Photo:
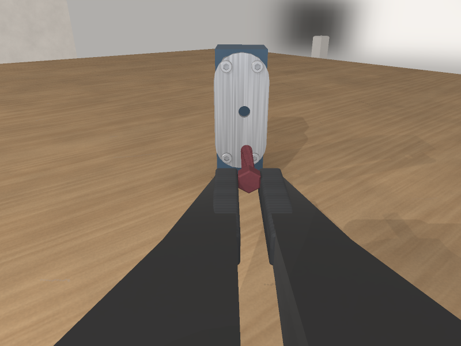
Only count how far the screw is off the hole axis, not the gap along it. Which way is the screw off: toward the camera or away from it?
Away from the camera, 2.3 mm.
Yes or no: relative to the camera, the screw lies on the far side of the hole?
Yes
